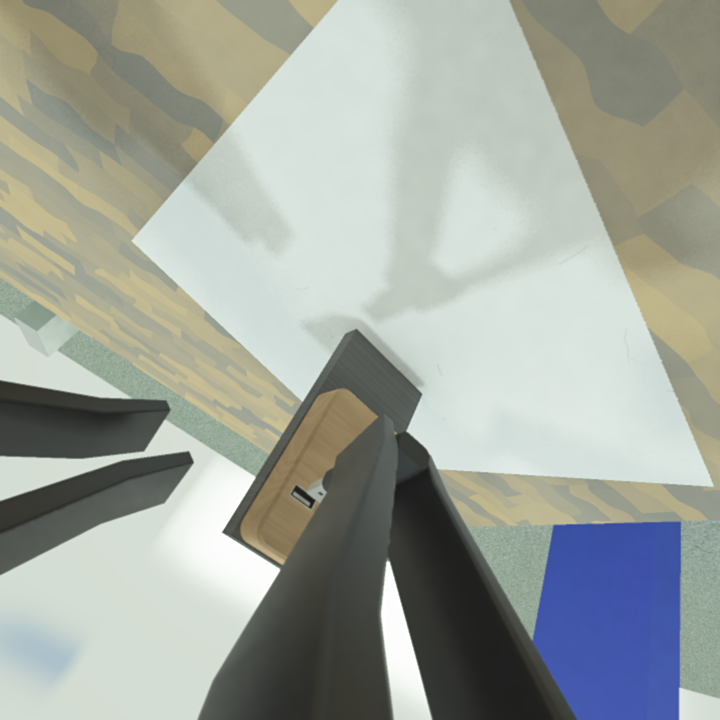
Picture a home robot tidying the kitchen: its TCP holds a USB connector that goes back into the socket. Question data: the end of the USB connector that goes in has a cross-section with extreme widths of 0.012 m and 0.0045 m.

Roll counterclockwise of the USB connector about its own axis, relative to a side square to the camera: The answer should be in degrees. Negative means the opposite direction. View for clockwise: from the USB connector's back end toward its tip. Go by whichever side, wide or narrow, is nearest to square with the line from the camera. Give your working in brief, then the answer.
Across its tip, its midline runs from (308, 488) to (330, 505)
Square to the camera, that would run from (313, 482) to (325, 511)
So it's rolled about 34° counterclockwise
=> 34
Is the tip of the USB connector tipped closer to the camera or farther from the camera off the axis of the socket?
Closer
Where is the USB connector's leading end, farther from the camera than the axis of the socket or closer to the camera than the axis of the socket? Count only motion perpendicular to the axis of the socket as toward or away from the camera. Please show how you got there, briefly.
Tip at (319, 497), socket at (303, 497)
Gap along the axis ≈ 16.1 mm
Pushed straight in, it lands at (299, 495)
Its miss has a component of 4.2 px closer to the camera
Scale that way ≈ 2.03 px/mm
Offset = 4.2 / 2.03 = 2.1 mm
=> Closer
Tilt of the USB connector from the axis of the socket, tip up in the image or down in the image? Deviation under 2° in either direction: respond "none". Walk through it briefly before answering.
Tip at (319, 497)
50 mm back along its center line: (406, 453)
If it were straight, that would be at (406, 503)
The difference has a component of 49.9 px up in the image
At about 3.27 px/mm, that's 49.9 / 3.27 = 15.3 mm
Its back end leans asin(15.3 / 50) = 18° that way, so its tip points down in the image
=> Down
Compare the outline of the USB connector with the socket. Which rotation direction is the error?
Clockwise
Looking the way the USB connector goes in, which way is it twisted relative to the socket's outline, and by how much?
Clockwise, 5°
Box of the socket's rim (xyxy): [290, 484, 316, 509]
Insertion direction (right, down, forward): [-0.61, 0.21, 0.77]
